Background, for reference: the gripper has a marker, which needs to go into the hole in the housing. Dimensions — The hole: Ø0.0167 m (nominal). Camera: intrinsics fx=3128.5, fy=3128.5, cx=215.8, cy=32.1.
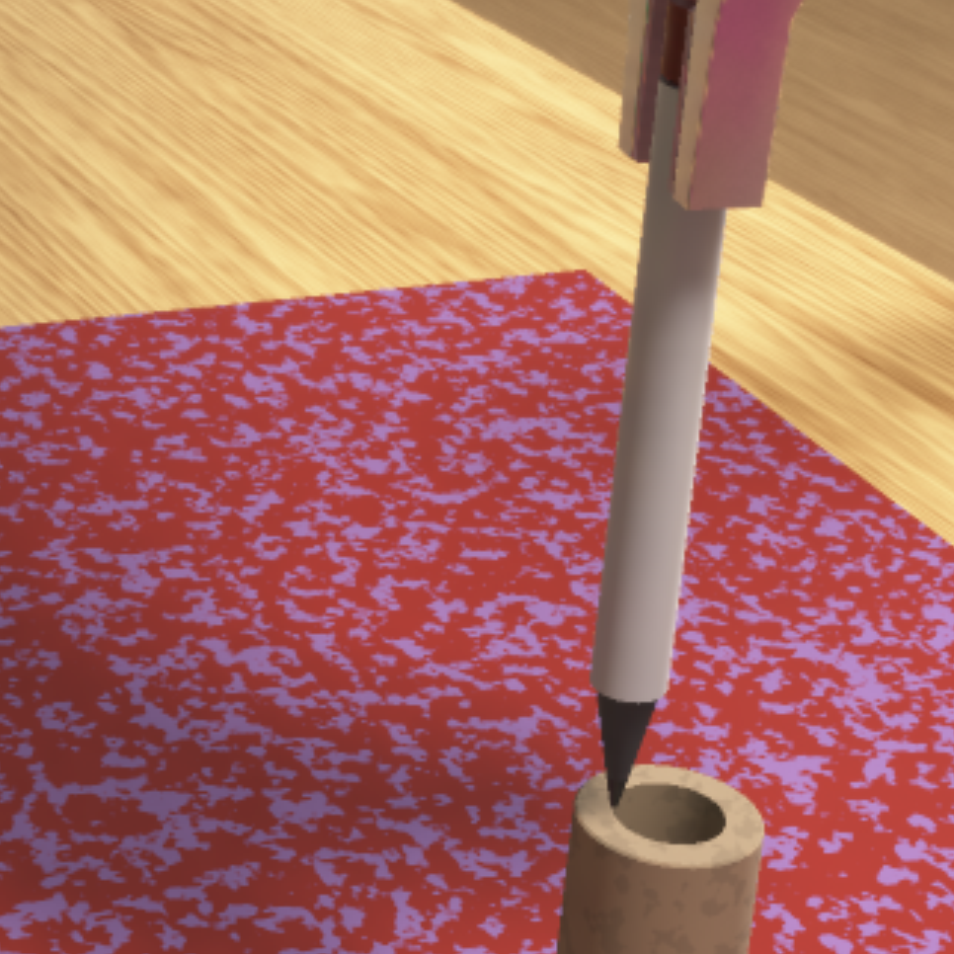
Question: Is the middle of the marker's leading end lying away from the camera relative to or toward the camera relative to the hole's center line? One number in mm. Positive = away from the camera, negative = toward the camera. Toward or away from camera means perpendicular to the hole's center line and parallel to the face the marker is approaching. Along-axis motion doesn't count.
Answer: -4.3
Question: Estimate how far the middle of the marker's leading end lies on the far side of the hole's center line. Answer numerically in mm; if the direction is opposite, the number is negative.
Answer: -4.3
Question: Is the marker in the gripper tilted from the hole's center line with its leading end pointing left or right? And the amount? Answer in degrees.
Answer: 0 degrees
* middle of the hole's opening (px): (669, 813)
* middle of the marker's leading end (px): (613, 805)
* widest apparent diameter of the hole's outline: 115 px
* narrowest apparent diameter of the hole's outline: 59 px
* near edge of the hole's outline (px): (665, 843)
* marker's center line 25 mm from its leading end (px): (632, 652)
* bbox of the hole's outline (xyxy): [612, 783, 725, 844]
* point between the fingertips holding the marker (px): (688, 176)
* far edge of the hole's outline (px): (672, 784)
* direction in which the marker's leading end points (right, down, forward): [-0.07, 0.95, 0.30]
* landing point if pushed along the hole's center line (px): (612, 819)
